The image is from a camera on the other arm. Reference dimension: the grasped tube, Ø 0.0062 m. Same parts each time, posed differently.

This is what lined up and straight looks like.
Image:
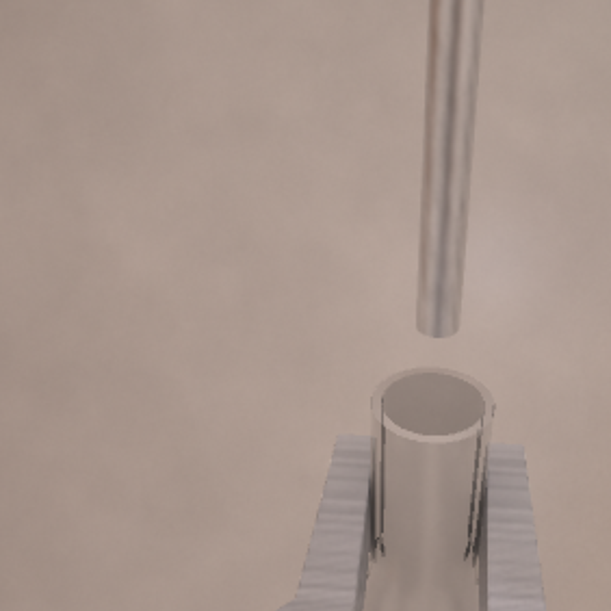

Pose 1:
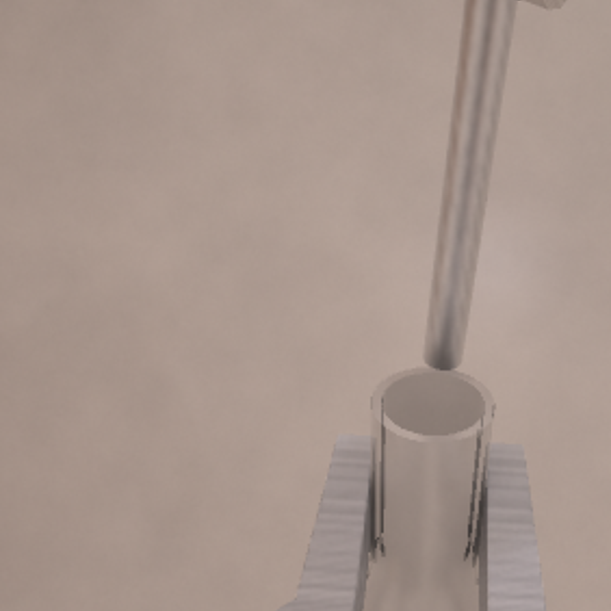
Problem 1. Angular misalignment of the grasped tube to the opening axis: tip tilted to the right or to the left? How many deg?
Left, 3.2°

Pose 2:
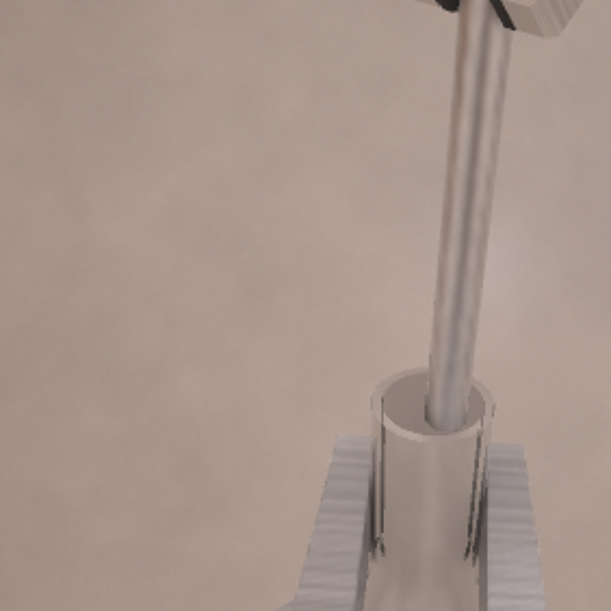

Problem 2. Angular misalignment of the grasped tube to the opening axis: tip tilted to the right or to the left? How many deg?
Left, 1.5°
